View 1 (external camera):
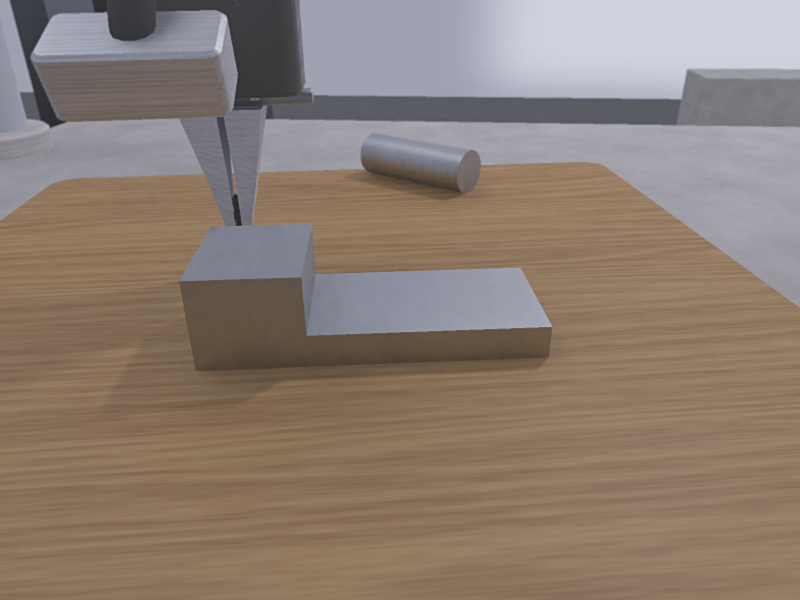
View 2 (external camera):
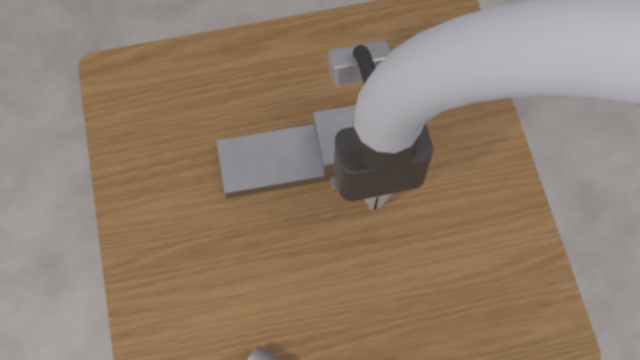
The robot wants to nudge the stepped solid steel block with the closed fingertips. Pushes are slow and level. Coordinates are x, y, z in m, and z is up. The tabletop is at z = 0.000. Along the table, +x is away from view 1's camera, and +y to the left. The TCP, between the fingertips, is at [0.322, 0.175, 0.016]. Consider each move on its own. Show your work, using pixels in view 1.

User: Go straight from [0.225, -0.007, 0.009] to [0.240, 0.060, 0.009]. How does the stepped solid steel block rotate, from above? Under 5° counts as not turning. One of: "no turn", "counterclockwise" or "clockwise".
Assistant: Center of mass: [332, 301]
Path: [635, 343] to [468, 327]
The line of the push goes through the center of mass.
That leaves almost no lever to turn it.
Answer: no turn

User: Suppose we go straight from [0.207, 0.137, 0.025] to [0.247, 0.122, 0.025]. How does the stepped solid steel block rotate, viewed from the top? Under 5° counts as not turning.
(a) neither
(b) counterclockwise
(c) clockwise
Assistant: Center of mass: [332, 301]
Path: [274, 335] to [325, 288]
Looking along the push, its line passes 0.001 m right of the center of mass.
That leaves almost no lever to turn it.
Answer: a
